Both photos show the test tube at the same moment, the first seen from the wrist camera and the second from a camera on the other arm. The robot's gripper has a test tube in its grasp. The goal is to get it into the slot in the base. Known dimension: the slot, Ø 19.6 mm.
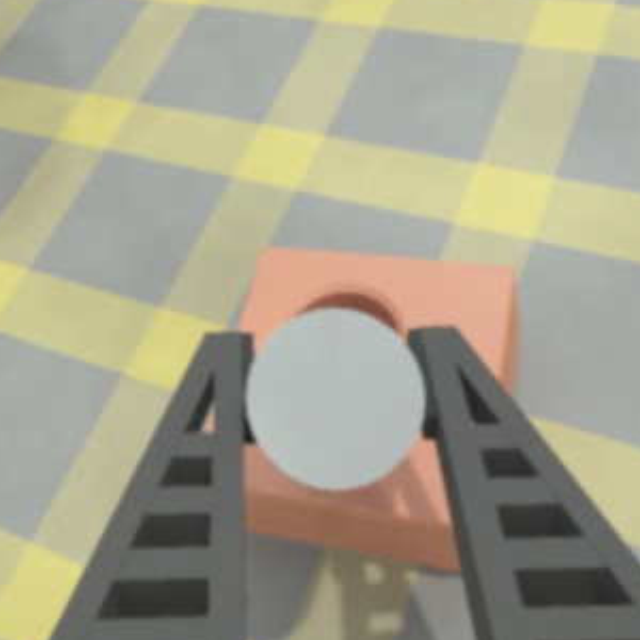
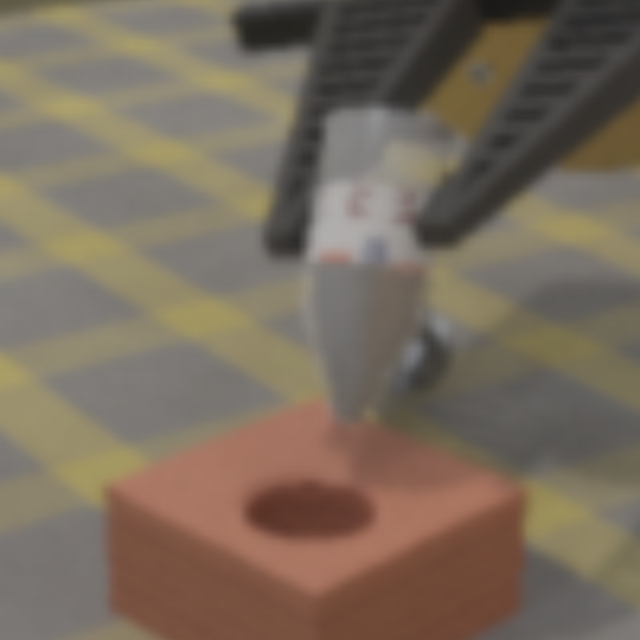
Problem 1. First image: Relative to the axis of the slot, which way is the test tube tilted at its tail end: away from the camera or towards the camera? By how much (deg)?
Towards, 31 degrees

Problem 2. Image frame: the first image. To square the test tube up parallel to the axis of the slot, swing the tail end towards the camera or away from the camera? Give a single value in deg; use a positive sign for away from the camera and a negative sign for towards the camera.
31

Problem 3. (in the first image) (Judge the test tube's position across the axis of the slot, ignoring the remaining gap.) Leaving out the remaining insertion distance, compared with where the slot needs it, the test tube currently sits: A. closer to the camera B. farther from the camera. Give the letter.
A

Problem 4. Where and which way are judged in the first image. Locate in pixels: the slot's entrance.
(339, 338)

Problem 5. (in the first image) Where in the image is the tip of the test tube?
(337, 380)

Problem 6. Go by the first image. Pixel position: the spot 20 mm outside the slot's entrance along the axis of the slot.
(314, 273)

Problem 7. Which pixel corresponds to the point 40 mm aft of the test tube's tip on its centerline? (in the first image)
(335, 394)

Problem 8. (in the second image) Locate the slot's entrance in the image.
(310, 504)

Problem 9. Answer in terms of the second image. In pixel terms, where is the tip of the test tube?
(347, 425)

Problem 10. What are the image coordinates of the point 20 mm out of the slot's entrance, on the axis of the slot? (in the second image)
(311, 377)

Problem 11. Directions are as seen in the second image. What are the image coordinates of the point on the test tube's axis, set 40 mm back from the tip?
(385, 161)

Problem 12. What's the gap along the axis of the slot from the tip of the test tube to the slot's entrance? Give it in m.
0.0078 m

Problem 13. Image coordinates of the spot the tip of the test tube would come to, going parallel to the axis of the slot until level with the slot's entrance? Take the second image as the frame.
(346, 472)

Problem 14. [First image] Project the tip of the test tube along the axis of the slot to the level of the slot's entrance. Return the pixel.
(346, 402)
